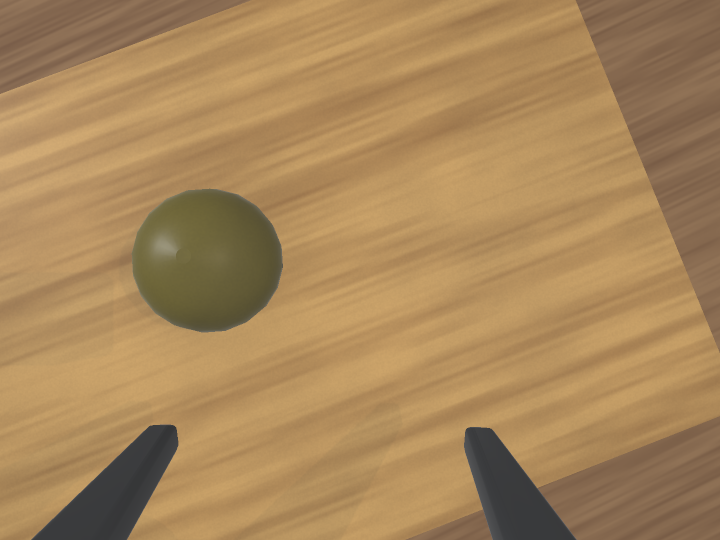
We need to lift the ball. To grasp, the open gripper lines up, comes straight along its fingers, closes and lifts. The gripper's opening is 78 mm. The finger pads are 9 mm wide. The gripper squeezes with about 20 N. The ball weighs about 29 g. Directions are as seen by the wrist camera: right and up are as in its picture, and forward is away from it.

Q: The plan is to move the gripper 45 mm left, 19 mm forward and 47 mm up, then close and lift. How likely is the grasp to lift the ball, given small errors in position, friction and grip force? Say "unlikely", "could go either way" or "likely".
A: likely

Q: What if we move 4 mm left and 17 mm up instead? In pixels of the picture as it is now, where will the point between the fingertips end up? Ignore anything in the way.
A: (306, 373)

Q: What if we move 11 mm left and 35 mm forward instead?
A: (298, 400)
